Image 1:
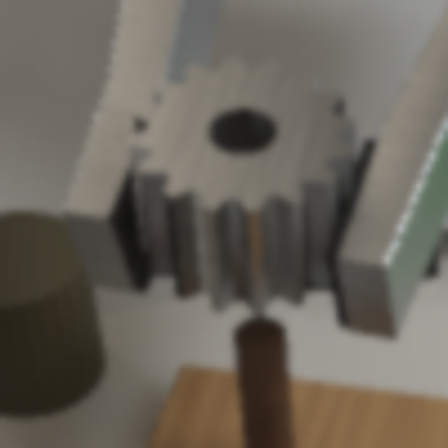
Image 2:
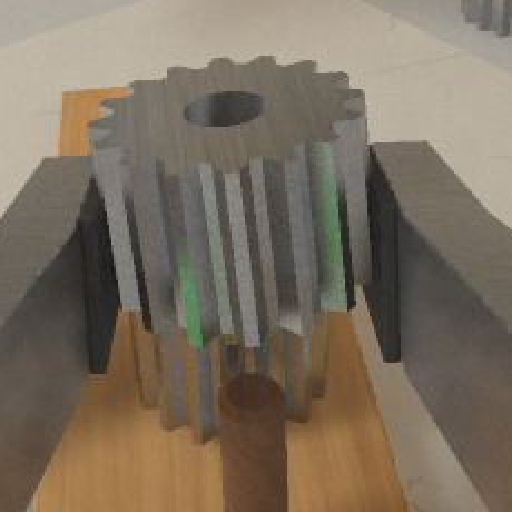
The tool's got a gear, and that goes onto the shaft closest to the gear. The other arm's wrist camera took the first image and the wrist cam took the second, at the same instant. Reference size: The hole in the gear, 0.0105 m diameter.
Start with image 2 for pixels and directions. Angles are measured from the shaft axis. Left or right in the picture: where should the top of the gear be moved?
Right
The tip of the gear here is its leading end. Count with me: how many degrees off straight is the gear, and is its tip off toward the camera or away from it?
7 degrees, toward the camera.
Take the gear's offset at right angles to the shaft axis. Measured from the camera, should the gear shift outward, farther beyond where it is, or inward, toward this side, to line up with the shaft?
Inward
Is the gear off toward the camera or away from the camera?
away from the camera
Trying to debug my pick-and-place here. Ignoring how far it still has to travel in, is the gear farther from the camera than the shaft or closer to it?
Farther
